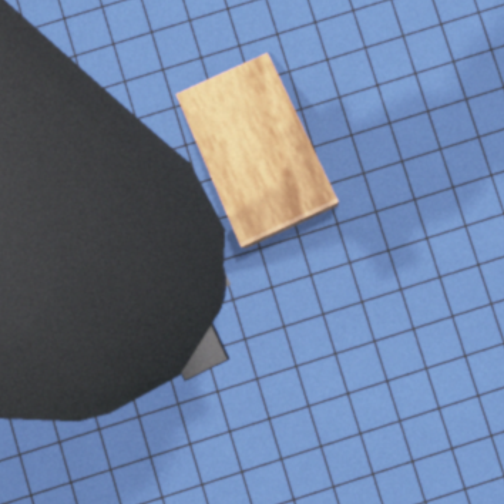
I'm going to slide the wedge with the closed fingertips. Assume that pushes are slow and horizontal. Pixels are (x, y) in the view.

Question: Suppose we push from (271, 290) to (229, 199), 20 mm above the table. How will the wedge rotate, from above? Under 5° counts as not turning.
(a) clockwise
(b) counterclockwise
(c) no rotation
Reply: a
